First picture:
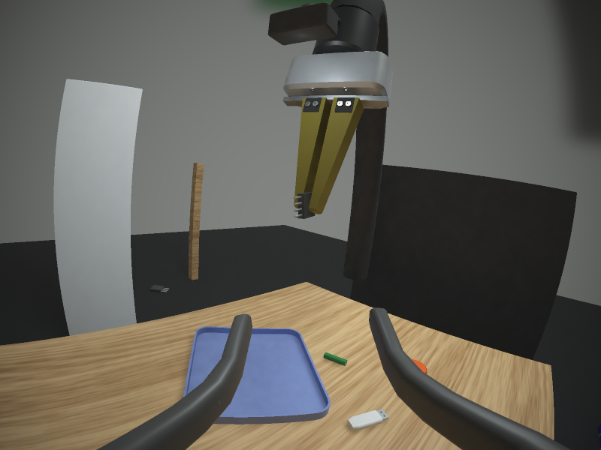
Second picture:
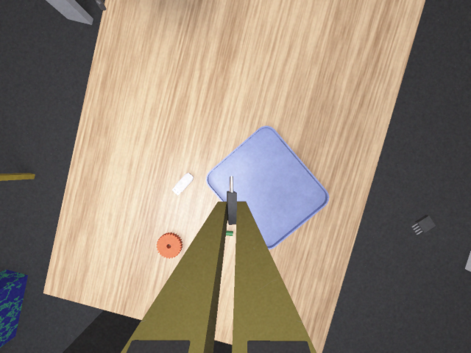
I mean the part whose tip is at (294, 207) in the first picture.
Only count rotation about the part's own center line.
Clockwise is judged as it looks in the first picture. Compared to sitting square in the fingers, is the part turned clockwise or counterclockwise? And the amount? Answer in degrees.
Counterclockwise, 7 degrees
